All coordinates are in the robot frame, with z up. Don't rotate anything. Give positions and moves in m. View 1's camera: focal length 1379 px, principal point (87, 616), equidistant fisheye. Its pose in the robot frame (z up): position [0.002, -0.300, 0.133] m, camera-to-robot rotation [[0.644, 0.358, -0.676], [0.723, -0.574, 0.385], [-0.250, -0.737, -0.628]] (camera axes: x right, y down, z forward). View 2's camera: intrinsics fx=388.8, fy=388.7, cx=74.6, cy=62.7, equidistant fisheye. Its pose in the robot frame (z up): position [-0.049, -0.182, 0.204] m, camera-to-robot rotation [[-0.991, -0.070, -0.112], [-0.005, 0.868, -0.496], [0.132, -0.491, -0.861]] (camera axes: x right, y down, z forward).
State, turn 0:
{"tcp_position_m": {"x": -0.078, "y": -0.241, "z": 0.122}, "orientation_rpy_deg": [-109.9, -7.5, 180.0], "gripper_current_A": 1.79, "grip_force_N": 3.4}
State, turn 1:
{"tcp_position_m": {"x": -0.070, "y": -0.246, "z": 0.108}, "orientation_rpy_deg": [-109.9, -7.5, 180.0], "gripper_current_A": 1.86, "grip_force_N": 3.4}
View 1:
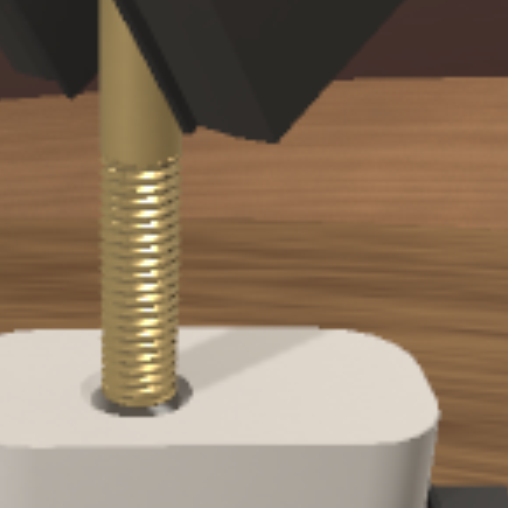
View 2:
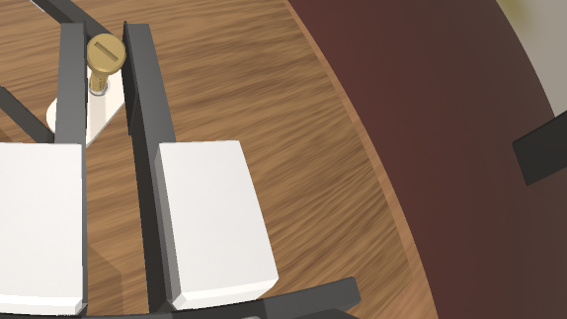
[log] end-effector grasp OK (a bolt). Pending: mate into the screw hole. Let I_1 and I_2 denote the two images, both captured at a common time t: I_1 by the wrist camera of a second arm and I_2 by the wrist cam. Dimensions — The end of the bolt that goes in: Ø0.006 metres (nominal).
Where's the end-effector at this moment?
{"x": -0.070, "y": -0.246, "z": 0.108}
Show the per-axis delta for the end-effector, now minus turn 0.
{"x": 0.008, "y": -0.005, "z": -0.014}
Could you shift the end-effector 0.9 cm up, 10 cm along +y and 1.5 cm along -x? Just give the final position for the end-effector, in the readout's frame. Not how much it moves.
{"x": -0.085, "y": -0.146, "z": 0.117}
